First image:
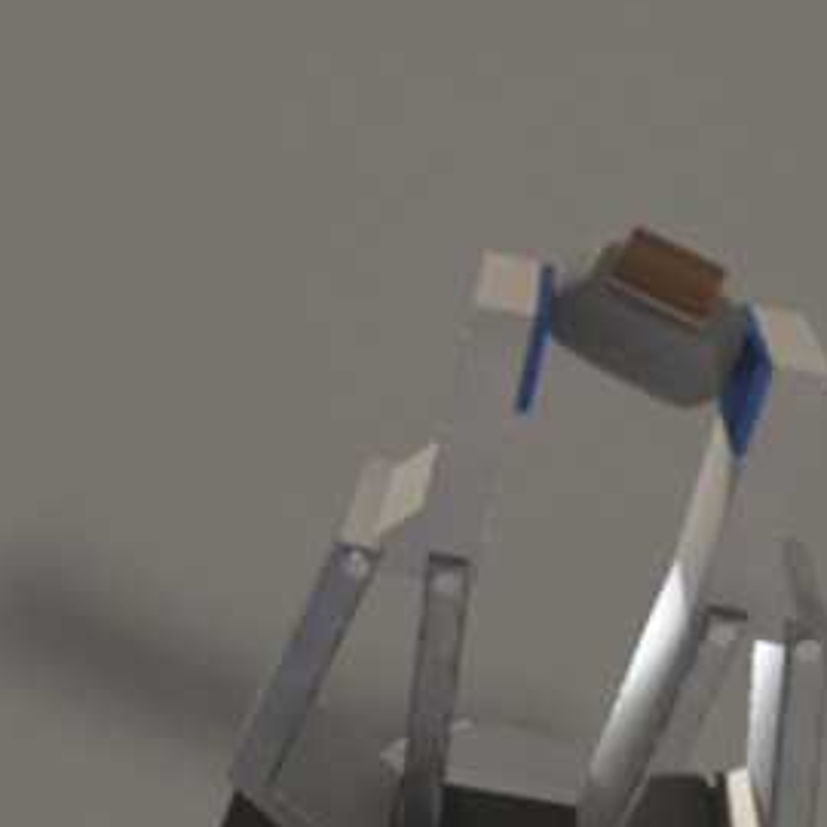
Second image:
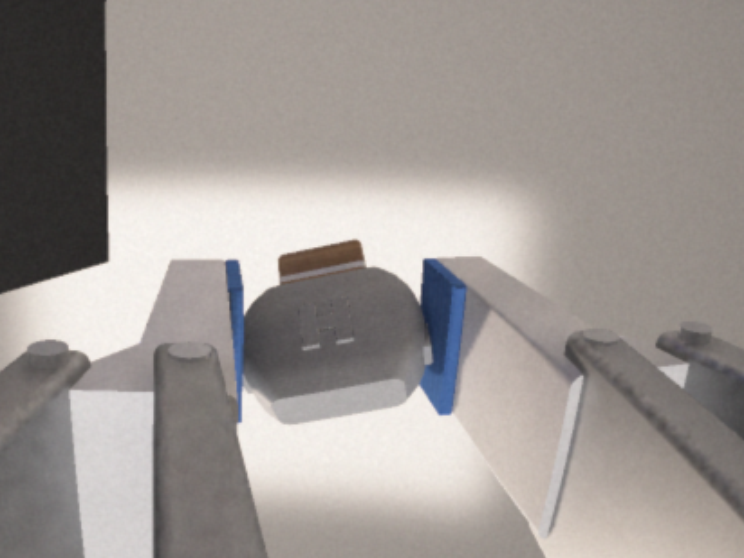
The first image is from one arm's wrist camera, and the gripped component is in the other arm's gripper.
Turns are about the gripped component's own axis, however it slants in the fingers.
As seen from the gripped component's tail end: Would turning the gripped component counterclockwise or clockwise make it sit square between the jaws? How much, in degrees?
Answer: 18° clockwise
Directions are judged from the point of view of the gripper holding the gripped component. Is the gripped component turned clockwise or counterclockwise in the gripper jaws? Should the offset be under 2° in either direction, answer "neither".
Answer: Counterclockwise
